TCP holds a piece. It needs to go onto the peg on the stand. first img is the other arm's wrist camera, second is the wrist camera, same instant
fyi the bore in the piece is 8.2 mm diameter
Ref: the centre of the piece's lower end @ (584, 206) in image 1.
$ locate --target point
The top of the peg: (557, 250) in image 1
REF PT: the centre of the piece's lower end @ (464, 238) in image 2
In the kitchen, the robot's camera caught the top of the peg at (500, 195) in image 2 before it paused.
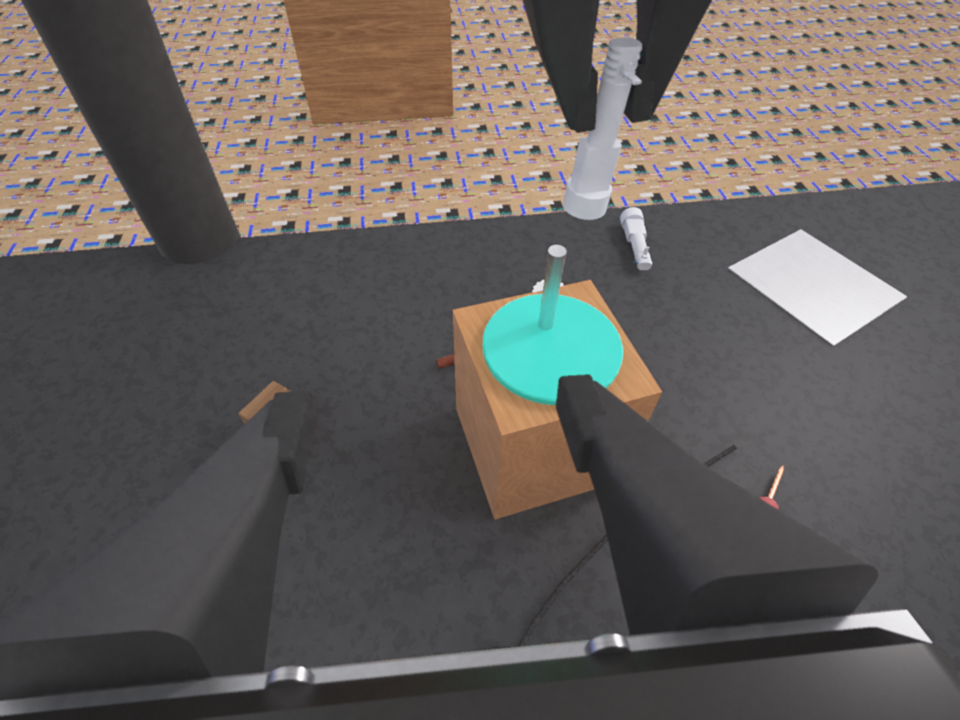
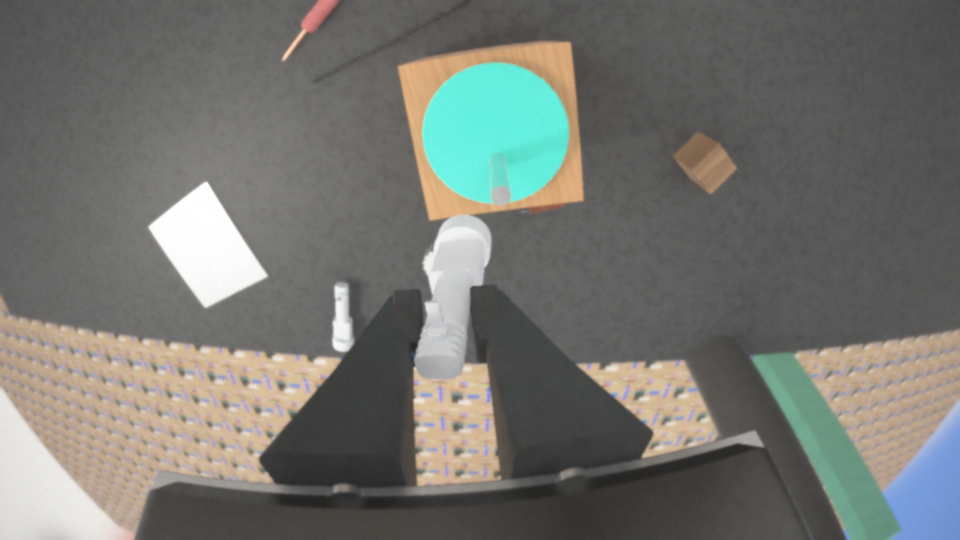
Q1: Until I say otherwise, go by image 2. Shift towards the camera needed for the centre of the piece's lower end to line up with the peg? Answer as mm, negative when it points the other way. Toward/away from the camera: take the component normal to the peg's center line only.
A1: 11
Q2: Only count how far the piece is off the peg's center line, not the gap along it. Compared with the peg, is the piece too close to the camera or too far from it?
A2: Too far
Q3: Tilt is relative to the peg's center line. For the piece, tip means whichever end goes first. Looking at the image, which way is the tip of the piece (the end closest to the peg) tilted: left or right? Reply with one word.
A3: right
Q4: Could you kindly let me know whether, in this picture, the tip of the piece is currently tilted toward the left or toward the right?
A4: The tip is tilted toward the right.
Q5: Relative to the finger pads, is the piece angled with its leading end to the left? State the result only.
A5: No
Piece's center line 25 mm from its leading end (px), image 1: (598, 151)
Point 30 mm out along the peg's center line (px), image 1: (567, 189)
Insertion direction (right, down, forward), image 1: [-0.01, 0.62, 0.78]
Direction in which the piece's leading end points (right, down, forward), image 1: [-0.07, 0.63, 0.77]
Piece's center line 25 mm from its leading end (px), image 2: (456, 276)
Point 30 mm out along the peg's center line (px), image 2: (504, 231)
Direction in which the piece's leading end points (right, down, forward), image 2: [0.06, -0.51, 0.86]
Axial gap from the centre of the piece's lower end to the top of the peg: 13 mm
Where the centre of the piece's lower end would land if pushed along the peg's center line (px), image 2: (466, 223)
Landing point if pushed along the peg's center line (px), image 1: (579, 231)
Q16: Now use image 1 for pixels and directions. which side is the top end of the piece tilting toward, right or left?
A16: right
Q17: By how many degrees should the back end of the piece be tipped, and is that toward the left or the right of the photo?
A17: 3°, toward the left.
